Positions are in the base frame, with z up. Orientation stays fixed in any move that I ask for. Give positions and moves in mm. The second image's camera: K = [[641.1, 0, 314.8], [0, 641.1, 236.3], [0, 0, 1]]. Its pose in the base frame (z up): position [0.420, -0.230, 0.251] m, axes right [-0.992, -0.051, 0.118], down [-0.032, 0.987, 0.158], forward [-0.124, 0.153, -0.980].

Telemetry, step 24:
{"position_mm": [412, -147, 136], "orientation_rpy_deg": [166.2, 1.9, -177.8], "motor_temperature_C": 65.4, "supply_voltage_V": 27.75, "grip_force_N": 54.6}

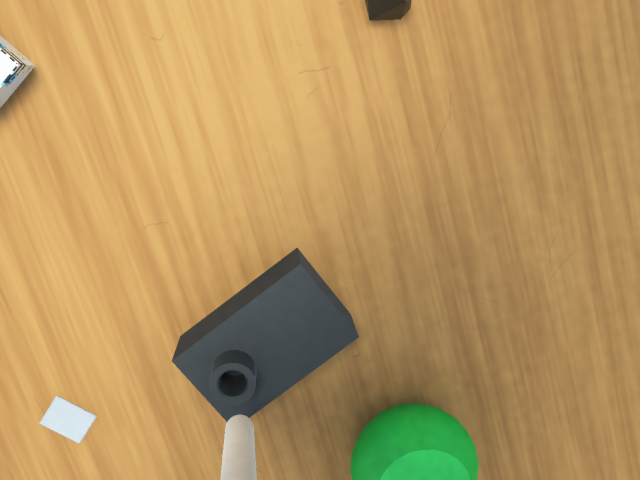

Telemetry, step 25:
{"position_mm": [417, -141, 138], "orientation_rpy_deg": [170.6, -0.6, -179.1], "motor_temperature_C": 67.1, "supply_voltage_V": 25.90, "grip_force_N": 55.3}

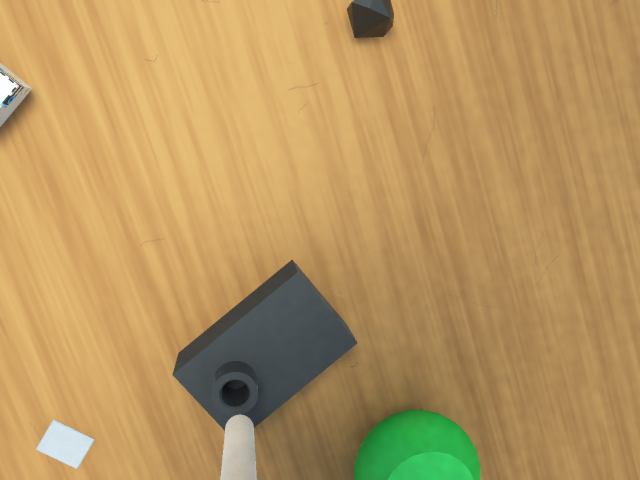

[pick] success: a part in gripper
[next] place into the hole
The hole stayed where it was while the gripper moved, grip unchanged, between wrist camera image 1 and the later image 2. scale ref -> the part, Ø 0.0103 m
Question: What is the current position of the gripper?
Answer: [417, -141, 138]
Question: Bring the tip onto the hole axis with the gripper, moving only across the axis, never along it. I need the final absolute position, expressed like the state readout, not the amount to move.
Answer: [419, -145, 138]
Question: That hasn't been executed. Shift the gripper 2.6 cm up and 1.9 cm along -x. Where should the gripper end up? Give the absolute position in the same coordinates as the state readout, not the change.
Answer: [398, -141, 164]
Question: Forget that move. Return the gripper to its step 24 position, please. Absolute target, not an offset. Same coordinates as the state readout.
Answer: [412, -147, 136]
